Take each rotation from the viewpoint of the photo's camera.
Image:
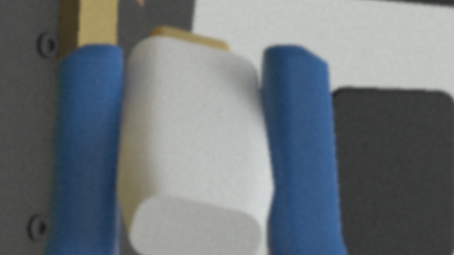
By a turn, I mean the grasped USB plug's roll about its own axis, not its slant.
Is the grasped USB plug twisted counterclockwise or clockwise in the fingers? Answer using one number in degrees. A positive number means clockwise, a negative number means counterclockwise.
15
